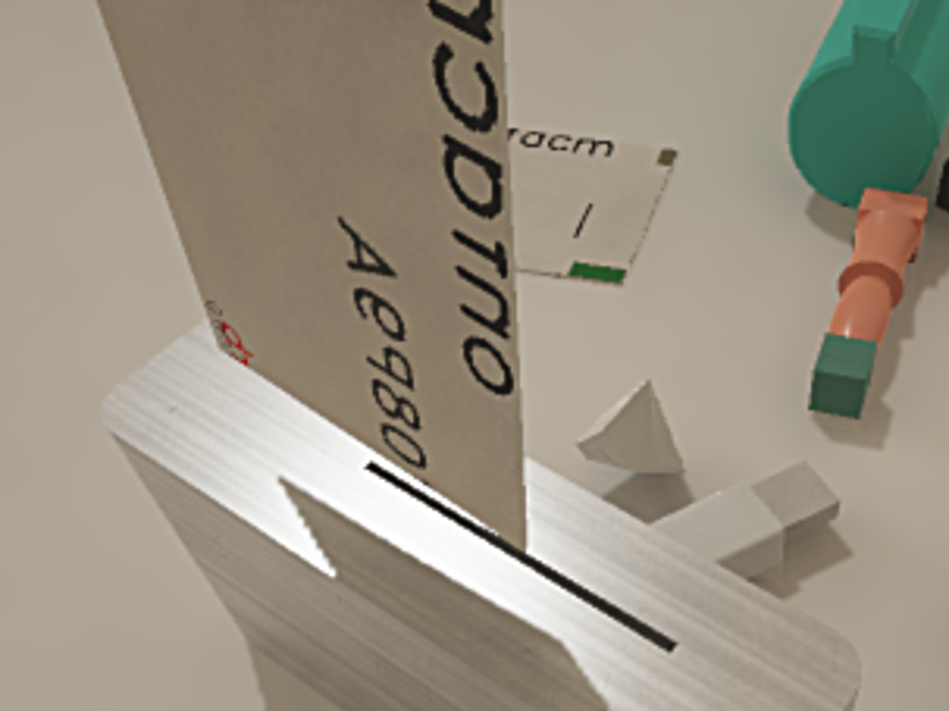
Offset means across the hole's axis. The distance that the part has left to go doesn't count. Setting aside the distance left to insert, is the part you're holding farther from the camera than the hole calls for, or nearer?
Farther
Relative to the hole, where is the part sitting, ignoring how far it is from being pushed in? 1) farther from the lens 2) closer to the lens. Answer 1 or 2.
1
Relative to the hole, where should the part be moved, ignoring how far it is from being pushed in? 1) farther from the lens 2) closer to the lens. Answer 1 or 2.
2
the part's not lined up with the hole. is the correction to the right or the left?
to the right
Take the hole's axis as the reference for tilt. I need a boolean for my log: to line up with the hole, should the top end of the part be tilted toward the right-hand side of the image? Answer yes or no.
no
